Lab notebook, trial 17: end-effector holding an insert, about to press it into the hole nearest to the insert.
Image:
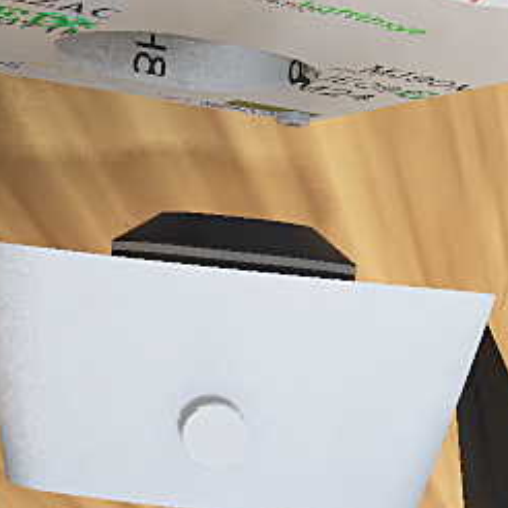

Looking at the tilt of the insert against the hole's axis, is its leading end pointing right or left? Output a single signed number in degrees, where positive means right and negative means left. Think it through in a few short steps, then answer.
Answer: Leading end at (237, 221)
30 mm back along its center line: (213, 461)
If it were straight, that would be at (222, 461)
The difference has a component of 9.6 px left
At about 8.12 px/mm, that's 9.6 / 8.12 = 1.2 mm
Its rear end leans asin(1.2 / 30) = 2° that way, so its leading end points right
=> +2
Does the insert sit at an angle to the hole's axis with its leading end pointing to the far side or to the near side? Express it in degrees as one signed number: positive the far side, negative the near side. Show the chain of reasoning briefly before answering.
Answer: If it were straight, the insert would be seen about 86° from end-on
It's seen about 86° from end-on
Its rear end leans 86 - 86 = 0°
=> 0
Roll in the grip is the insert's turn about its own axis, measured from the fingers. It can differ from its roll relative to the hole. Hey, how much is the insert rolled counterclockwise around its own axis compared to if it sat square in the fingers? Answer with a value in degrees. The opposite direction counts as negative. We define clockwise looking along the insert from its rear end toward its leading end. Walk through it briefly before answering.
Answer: Across its leading end, its midline runs from (162, 213) to (313, 229)
Square in the fingers, that would run from (162, 213) to (313, 229)
So it's rolled about 0°
=> 0
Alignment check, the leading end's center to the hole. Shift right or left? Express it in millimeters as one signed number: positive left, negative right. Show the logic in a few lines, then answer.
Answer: Leading end at (237, 221), hole at (183, 65)
Gap along the axis ≈ 19.1 mm
Pushed straight in, it lands at (247, 70)
Its miss has a component of 64.2 px right
Scale that way ≈ 7.91 px/mm
Offset = 64.2 / 7.91 = 8.1 mm
=> +8.1
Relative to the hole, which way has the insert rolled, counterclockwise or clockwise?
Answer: Counterclockwise
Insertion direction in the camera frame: [0.06, -0.99, 0.16]
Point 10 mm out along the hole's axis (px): (177, 143)
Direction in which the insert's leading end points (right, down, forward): [0.10, -0.98, 0.16]
